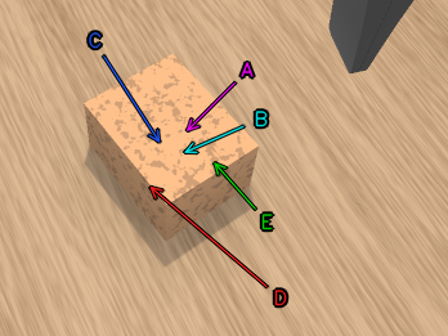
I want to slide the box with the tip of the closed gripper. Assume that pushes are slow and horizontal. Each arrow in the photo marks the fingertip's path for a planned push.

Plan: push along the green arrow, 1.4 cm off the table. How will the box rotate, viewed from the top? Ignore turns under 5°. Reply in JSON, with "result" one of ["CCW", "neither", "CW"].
{"result": "CCW"}
